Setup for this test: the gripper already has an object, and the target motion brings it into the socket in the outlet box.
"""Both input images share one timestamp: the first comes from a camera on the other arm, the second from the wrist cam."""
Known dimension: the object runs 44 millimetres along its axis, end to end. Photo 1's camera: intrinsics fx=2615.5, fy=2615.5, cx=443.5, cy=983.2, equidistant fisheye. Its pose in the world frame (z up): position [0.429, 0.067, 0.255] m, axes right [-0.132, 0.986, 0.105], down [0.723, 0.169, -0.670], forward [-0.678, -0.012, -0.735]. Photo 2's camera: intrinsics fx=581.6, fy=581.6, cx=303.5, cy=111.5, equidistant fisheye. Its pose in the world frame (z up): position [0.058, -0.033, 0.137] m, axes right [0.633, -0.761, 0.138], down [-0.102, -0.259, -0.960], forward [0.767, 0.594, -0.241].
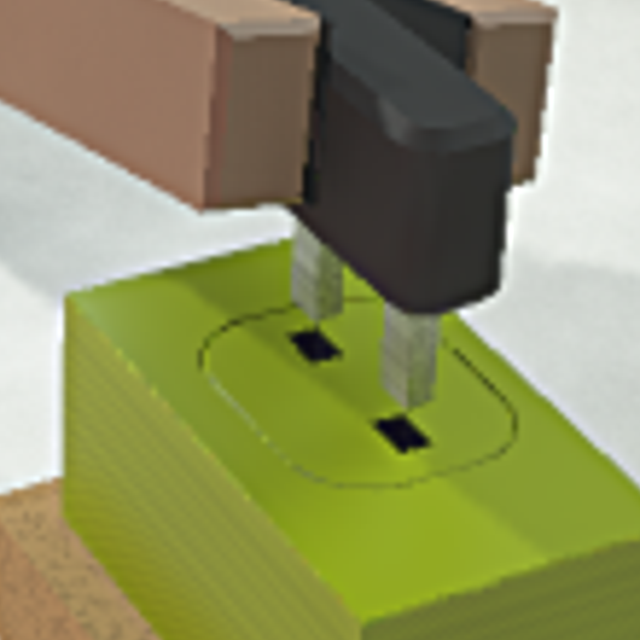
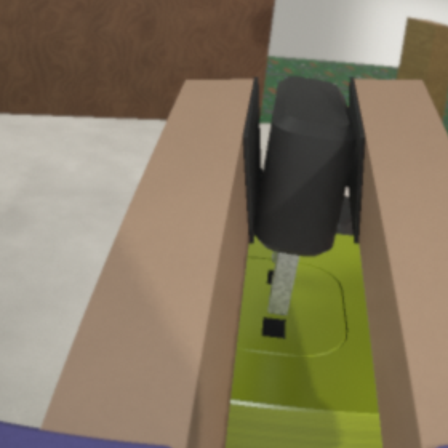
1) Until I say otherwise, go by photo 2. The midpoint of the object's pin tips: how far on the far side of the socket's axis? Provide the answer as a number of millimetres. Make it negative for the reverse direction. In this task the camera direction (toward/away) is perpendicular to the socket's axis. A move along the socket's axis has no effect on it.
-0.2
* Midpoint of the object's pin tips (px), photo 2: [278, 281]

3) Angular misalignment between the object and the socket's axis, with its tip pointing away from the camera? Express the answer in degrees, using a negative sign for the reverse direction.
+0.2
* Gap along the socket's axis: 5.7 mm
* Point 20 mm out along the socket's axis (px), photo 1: [371, 258]
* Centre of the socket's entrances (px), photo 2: [275, 301]
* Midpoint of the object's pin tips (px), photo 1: [360, 351]
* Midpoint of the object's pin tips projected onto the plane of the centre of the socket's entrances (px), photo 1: [356, 387]
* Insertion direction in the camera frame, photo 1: [-0.11, 0.67, 0.73]
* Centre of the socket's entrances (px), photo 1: [357, 388]
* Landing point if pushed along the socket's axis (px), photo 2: [275, 301]

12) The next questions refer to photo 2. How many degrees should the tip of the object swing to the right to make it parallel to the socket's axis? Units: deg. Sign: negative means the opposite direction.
+2.5

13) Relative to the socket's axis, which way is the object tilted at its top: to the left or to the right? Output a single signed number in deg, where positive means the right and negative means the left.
+2.5

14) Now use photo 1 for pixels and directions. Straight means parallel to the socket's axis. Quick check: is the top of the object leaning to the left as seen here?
Yes.
